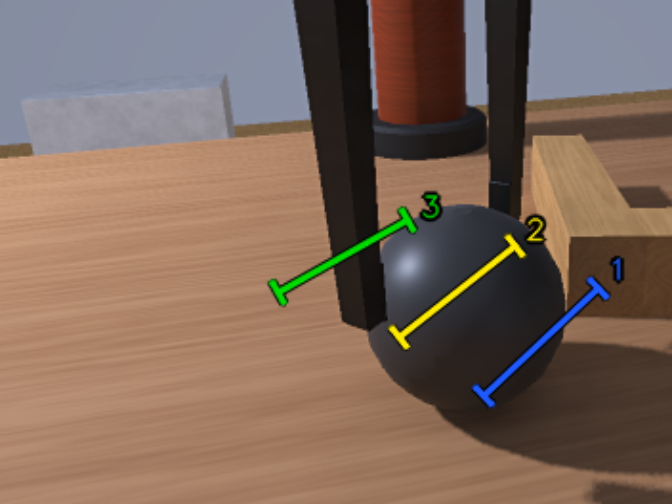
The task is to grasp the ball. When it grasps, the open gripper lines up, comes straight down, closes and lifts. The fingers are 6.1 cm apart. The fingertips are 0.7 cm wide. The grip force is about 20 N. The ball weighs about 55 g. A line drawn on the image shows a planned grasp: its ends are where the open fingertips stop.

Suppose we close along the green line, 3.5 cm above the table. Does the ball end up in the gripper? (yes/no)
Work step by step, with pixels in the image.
Open fingertips: (278, 292) and (407, 220)
Way in: clear.
Between the pads: nothing. They close 1.1 cm to the side of it.
Answer: no
